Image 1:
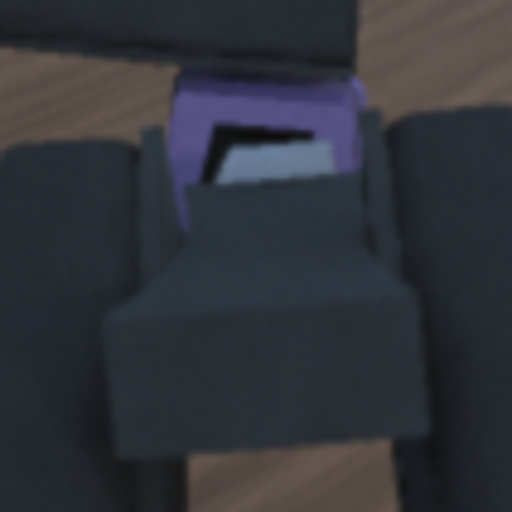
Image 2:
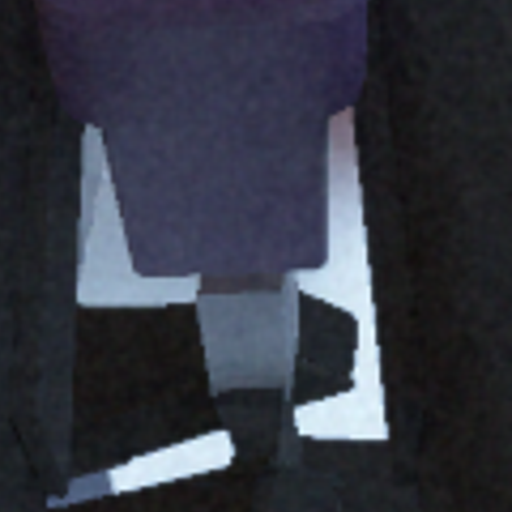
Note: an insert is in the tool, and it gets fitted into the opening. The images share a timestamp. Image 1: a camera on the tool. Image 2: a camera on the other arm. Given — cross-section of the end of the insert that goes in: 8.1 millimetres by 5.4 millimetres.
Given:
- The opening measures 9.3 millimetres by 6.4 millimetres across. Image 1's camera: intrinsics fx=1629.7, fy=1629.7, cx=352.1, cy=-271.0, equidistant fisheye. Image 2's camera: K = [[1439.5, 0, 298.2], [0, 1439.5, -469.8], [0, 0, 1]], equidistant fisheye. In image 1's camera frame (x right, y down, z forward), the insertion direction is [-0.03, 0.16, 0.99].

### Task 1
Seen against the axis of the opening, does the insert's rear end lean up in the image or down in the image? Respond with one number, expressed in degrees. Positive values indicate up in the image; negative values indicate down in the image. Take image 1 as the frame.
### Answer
0
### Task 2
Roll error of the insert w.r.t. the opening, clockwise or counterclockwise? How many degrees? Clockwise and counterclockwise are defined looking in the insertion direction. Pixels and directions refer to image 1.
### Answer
10° counterclockwise
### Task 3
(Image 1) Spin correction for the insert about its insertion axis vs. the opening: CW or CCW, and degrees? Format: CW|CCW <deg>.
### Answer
CW 10
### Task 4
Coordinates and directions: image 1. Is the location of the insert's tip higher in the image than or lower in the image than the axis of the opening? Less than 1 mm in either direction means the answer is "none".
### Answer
none
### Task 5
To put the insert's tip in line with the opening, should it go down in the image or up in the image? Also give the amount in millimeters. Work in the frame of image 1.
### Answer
0.5 mm down
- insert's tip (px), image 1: (283, 184)
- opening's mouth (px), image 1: (259, 169)
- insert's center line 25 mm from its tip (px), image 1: (278, 244)
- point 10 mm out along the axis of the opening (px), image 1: (255, 185)
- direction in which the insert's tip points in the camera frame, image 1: [-0.03, 0.16, 0.99]
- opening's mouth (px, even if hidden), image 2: (226, 169)
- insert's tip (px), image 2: (247, 246)
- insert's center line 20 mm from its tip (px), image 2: (258, 362)
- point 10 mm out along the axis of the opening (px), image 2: (235, 249)
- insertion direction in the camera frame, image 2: [-0.01, -0.82, -0.57]
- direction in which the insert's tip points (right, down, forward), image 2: [-0.01, -0.82, -0.57]
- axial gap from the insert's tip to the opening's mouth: 13.3 mm
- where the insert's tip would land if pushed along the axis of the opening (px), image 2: (237, 141)
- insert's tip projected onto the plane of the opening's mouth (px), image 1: (285, 162)
